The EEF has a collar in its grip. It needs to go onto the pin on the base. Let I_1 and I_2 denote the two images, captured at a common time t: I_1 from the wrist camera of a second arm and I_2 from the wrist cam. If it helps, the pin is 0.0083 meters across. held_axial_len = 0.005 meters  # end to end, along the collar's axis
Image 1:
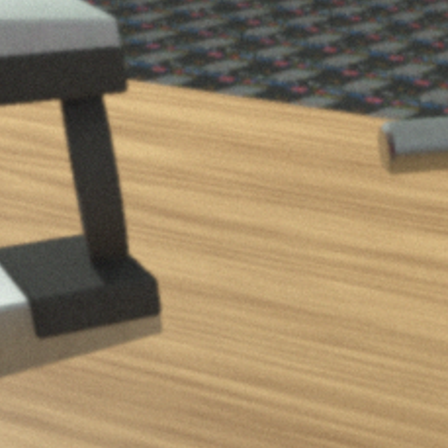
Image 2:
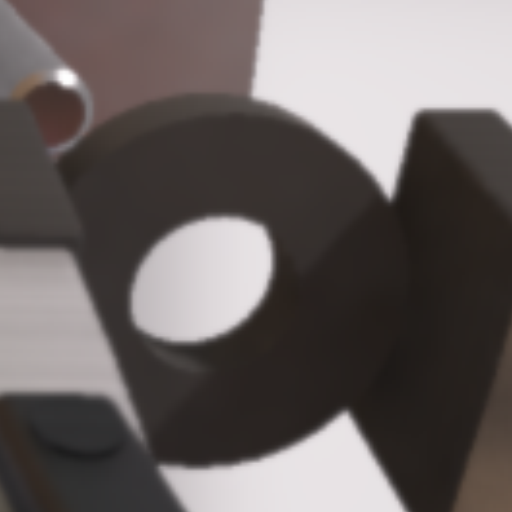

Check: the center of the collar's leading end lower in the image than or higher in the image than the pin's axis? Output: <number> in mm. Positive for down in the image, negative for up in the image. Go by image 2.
-0.3
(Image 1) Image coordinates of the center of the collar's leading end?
(113, 168)
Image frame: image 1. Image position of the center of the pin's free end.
(383, 149)
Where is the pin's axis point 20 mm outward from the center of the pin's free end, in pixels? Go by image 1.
(253, 160)
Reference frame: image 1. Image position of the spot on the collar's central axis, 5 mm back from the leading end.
(76, 171)
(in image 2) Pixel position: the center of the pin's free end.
(51, 114)
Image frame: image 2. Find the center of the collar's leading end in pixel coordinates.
(191, 267)
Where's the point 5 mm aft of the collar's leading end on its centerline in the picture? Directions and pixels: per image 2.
(213, 294)
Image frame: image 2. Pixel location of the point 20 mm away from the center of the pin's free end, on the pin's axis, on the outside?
(107, 182)
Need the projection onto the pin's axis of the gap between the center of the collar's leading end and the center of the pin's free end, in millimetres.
39.9
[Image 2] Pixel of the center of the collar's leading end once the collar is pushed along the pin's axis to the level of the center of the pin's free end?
(58, 111)
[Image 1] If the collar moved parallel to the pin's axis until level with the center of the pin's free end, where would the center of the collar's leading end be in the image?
(382, 144)
